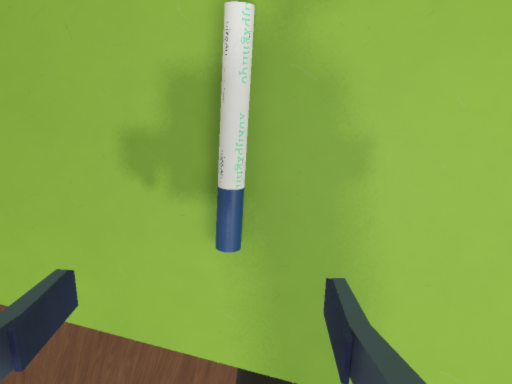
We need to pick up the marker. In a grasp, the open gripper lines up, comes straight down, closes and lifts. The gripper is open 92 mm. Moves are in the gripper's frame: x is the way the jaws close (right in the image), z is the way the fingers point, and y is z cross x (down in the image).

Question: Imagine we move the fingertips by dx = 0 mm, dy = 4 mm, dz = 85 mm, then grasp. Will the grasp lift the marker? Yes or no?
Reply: No

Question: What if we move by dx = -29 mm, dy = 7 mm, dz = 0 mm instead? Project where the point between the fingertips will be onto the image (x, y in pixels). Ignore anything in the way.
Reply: (124, 306)

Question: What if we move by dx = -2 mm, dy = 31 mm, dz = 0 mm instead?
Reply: (196, 362)

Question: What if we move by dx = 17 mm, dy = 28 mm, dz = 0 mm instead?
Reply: (245, 356)

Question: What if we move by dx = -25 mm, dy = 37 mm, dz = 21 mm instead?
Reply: (155, 337)

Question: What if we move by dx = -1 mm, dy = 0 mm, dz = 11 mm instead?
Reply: (201, 277)

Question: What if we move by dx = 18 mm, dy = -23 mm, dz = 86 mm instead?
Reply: (255, 178)

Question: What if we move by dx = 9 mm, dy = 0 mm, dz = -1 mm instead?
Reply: (222, 294)

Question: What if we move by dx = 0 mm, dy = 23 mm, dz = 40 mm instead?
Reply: (214, 290)
